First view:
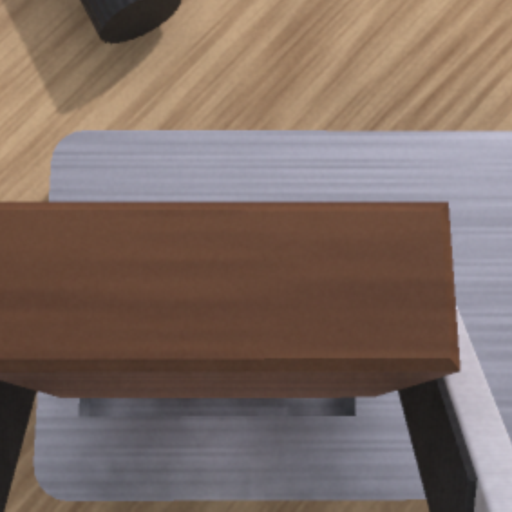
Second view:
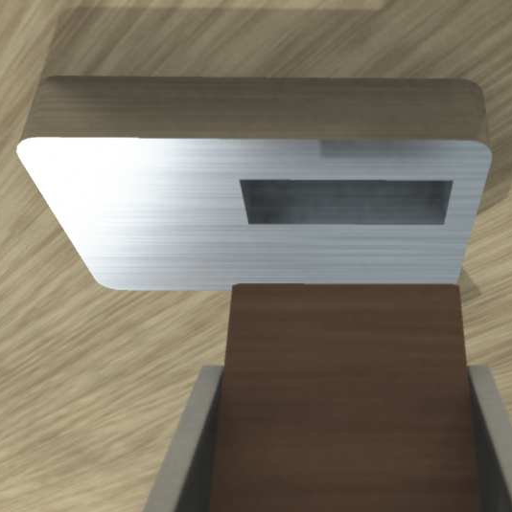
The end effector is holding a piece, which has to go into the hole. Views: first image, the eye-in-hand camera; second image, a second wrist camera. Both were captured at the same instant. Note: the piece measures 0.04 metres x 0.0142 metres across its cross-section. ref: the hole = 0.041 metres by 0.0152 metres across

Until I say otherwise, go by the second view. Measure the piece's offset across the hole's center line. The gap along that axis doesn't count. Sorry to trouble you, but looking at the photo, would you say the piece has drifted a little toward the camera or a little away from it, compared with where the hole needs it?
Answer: away

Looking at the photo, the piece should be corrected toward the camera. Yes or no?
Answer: Yes

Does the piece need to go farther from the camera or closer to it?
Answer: Closer to the camera, by 1.3 mm.
